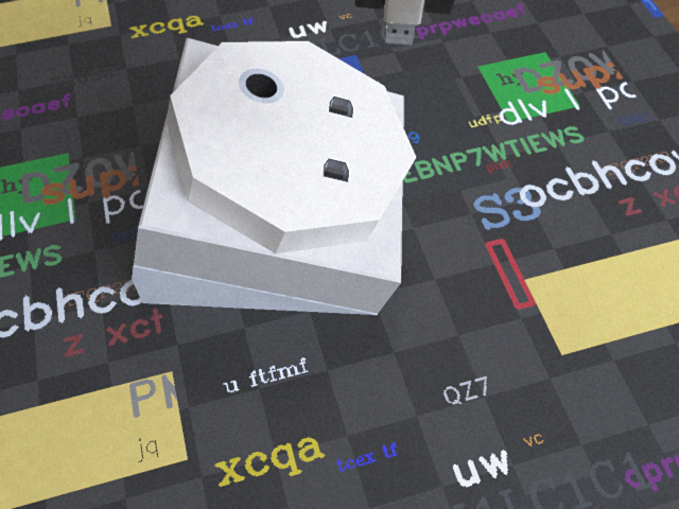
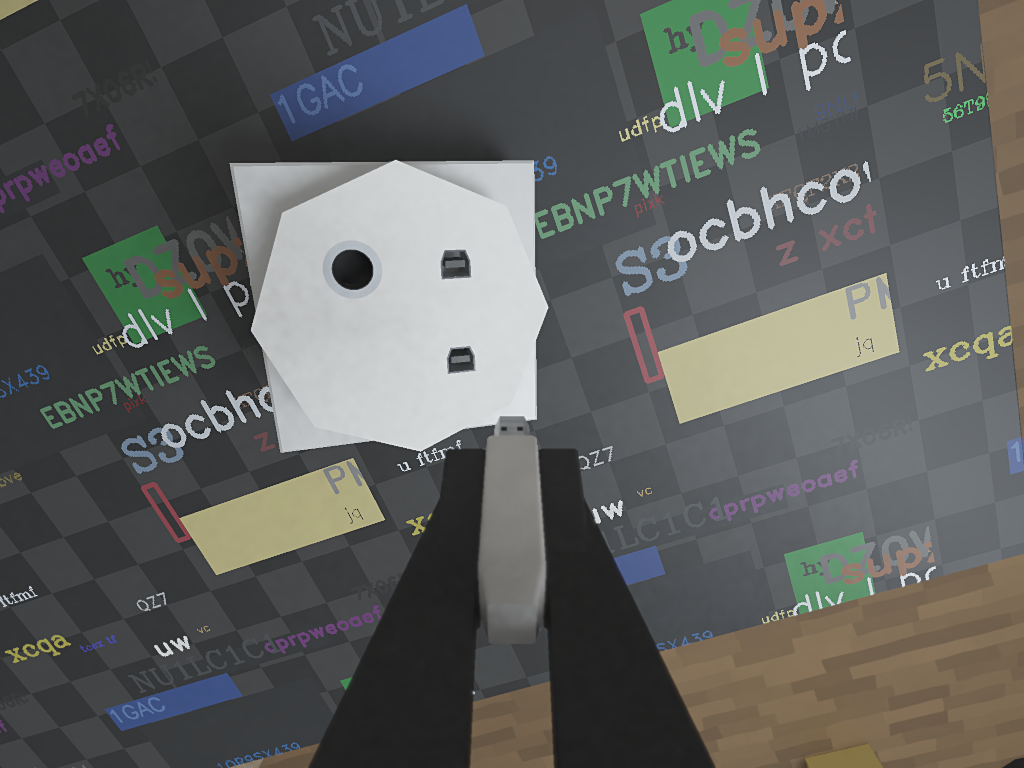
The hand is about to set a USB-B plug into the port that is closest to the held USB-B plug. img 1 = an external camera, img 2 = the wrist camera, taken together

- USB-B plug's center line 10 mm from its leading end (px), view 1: [402, 11]
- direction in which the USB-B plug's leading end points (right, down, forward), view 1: [-0.01, 0.38, 0.92]
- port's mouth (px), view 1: [336, 169]
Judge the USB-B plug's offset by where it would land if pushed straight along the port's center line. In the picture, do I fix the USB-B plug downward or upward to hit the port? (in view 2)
Fix it downward in the picture.
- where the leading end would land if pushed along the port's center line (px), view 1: [336, 167]
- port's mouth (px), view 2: [461, 359]
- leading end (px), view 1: [399, 34]
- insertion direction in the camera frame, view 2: [-0.27, -0.30, 0.91]
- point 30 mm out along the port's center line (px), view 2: [479, 386]
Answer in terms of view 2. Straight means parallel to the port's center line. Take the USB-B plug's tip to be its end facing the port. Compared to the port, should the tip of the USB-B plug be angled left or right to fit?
Left.
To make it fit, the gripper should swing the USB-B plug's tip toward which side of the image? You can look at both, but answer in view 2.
Left
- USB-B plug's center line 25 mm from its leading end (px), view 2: [511, 499]
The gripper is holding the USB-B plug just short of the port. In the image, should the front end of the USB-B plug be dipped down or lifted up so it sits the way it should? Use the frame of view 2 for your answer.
down
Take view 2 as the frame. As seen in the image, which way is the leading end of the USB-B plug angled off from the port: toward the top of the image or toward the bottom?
top
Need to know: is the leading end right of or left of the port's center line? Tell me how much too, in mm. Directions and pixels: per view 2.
0.1 mm left
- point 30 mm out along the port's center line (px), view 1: [361, 116]
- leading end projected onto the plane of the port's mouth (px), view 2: [460, 356]
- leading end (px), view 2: [511, 428]
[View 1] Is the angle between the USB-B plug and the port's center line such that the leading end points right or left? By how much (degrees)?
12° right
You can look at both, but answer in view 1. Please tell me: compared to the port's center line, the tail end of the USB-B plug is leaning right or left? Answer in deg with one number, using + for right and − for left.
-12
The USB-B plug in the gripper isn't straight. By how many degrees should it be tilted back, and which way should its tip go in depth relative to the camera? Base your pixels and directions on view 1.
15°, tip toward the camera
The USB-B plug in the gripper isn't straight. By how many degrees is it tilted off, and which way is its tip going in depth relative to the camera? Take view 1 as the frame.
15°, tip away from the camera
